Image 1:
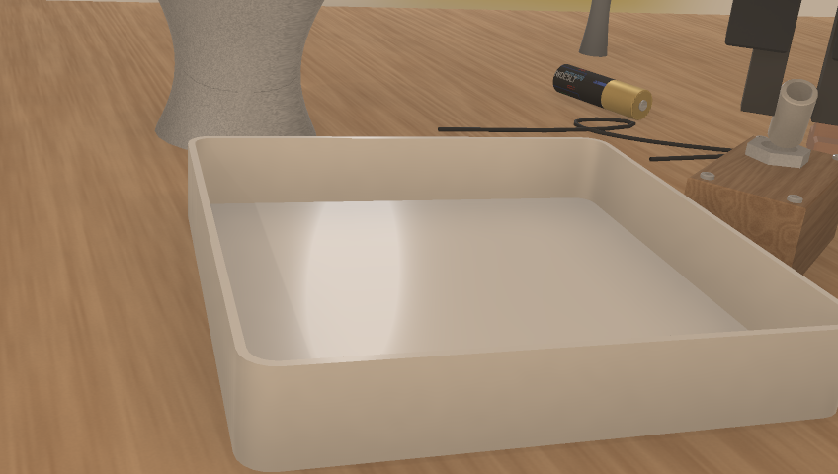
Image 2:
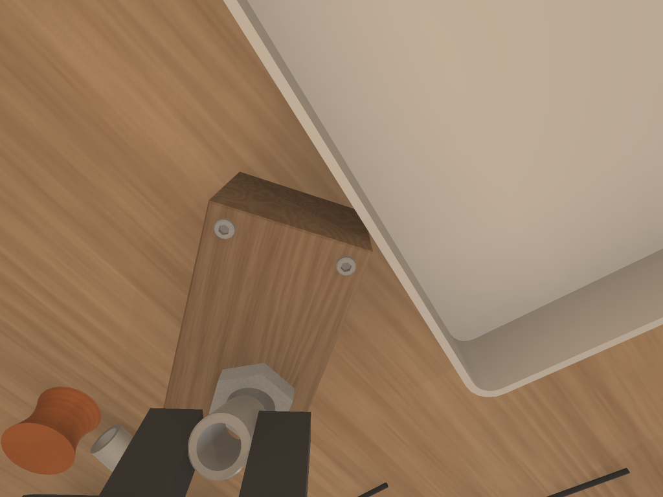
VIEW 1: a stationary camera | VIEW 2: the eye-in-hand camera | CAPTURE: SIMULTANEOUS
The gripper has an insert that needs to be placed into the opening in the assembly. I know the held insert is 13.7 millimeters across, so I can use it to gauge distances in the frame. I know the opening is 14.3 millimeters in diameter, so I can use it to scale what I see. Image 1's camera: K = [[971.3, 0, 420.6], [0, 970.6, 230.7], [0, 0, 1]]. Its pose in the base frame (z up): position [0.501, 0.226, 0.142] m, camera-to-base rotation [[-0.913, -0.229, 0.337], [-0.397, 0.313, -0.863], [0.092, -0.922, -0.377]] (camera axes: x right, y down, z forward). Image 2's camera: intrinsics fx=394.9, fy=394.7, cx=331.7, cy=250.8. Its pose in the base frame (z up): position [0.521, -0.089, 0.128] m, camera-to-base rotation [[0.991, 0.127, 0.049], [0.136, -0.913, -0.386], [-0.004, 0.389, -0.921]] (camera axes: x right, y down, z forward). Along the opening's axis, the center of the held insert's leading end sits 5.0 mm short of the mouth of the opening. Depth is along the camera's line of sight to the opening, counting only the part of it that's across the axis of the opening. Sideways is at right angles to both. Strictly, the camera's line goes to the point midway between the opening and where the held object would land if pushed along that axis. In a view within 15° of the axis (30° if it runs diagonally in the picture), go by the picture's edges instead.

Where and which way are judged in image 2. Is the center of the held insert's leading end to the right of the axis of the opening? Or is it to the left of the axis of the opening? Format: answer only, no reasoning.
Left
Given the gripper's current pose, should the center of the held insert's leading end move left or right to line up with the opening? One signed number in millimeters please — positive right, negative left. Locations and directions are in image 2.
1.1
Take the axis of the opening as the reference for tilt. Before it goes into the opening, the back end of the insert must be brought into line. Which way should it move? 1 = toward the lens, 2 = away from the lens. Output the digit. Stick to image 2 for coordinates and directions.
2
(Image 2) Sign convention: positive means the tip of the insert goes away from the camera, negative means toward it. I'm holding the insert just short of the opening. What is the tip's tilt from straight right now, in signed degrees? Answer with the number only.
34
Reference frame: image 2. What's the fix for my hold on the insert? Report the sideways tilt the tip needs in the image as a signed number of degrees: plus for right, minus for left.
-8°
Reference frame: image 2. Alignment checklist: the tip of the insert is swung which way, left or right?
right
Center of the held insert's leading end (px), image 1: (785, 135)
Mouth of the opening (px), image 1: (779, 146)
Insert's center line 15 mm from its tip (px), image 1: (793, 109)
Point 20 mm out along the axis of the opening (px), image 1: (791, 98)
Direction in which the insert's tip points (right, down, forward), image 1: [0.10, 0.57, 0.82]
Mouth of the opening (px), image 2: (250, 407)
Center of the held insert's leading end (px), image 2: (242, 421)
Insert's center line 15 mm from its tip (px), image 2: (230, 434)
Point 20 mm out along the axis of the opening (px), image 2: (234, 468)
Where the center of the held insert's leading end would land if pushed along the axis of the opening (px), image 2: (246, 407)
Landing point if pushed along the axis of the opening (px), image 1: (782, 146)
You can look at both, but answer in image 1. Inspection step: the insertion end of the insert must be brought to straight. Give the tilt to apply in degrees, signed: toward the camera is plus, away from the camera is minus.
35°
